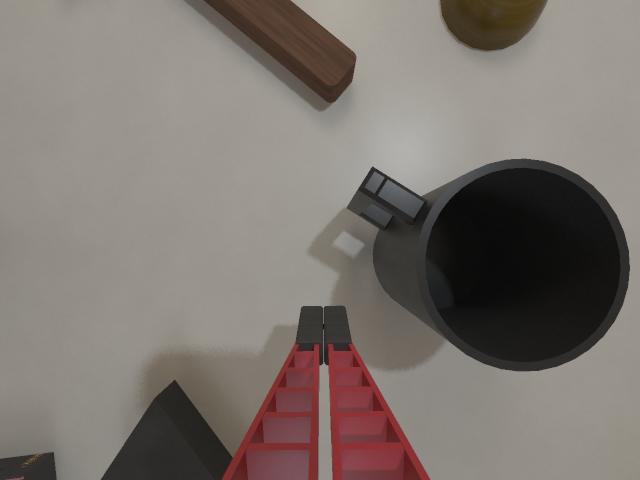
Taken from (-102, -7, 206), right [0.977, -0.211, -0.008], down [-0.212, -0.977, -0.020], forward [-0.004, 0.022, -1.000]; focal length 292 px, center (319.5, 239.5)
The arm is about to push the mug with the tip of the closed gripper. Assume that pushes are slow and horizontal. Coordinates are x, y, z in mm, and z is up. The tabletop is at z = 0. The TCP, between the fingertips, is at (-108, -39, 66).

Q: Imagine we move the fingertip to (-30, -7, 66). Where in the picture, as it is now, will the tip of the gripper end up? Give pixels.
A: (468, 214)

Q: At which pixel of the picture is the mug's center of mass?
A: (447, 252)

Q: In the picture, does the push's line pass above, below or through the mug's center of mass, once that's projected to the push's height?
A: Above it

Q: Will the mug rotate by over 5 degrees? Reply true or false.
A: true
